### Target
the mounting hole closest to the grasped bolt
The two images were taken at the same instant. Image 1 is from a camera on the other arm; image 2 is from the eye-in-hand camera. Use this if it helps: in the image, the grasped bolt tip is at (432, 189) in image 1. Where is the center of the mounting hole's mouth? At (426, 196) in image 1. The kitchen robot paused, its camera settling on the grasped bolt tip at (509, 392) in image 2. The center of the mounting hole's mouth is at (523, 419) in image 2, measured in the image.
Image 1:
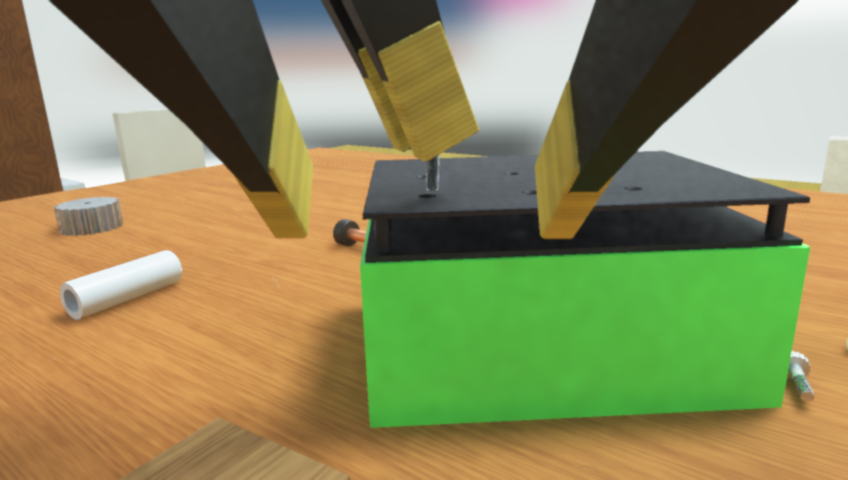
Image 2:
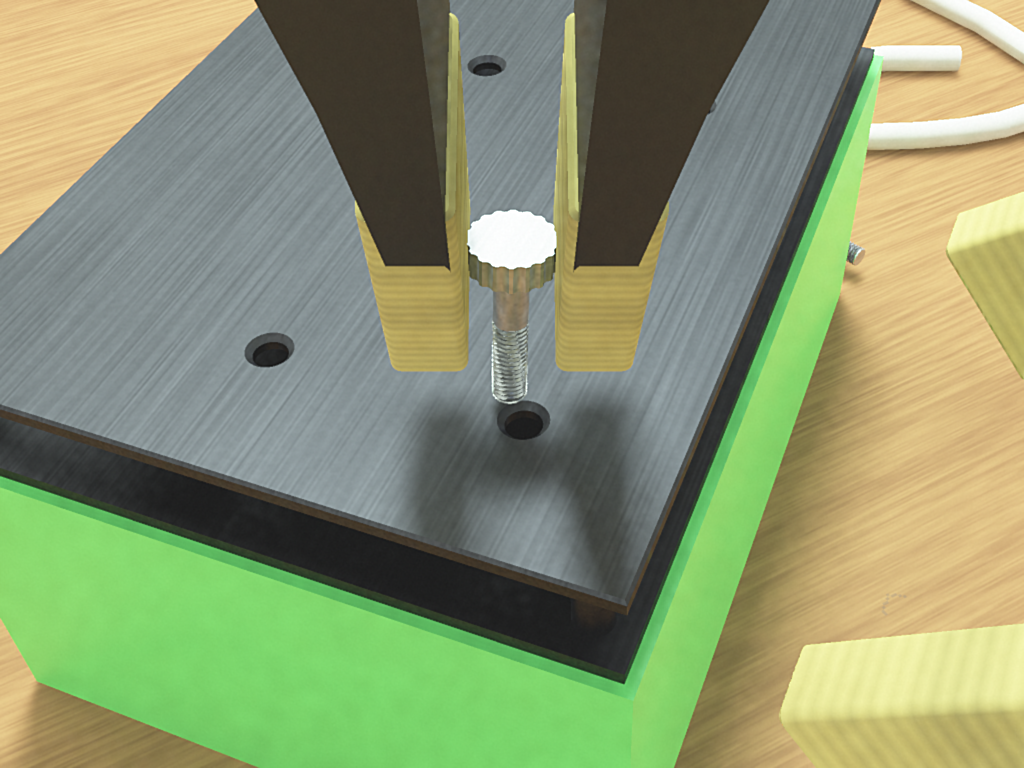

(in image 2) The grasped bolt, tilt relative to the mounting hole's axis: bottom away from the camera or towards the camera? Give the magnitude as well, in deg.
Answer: towards, 2°
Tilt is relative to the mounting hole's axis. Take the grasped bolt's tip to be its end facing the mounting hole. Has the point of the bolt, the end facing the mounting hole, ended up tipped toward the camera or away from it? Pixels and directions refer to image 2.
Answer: Toward the camera
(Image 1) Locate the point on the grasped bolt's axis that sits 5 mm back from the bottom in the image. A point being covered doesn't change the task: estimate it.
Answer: (432, 173)
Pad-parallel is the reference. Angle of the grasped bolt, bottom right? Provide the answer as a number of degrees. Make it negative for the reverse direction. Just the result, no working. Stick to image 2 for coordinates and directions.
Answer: -1
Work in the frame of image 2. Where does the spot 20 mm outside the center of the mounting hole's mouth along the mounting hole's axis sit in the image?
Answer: (516, 286)
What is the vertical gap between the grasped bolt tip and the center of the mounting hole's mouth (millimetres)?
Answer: 1.7 mm
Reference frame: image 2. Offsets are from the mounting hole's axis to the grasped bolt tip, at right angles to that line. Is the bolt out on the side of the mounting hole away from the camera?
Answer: Yes
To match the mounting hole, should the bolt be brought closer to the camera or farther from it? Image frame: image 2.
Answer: Closer
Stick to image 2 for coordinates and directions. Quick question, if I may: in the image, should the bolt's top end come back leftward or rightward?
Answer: It should come back 3° leftward.
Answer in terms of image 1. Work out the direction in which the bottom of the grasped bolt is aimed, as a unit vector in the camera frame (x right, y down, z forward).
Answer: [-0.02, 0.94, 0.33]
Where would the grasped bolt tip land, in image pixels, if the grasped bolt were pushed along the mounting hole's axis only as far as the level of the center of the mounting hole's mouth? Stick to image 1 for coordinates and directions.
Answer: (432, 194)
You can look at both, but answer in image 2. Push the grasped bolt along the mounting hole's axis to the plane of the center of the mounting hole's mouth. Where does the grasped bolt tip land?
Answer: (510, 402)
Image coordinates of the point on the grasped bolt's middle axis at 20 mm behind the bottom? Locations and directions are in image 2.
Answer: (512, 253)
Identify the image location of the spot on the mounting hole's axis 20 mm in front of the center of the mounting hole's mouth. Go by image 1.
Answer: (425, 132)
